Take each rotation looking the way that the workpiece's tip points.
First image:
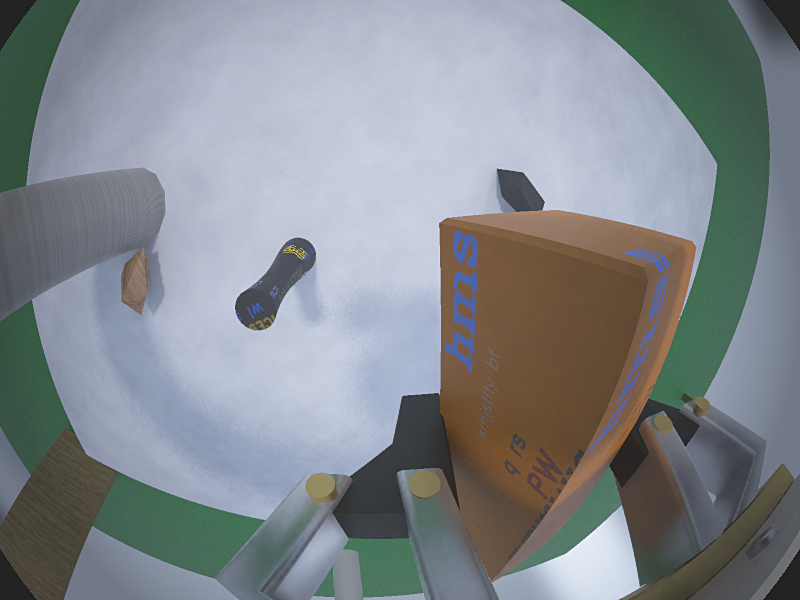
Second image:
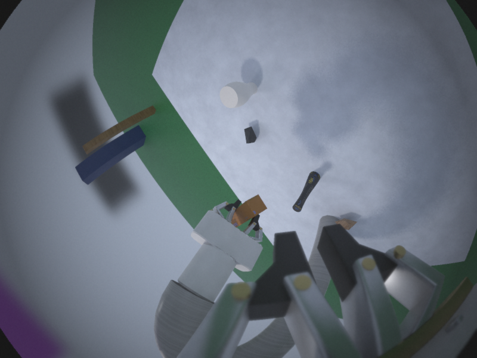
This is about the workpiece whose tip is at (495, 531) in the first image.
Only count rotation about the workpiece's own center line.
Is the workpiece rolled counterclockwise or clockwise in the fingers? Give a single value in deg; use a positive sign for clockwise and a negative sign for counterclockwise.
-25
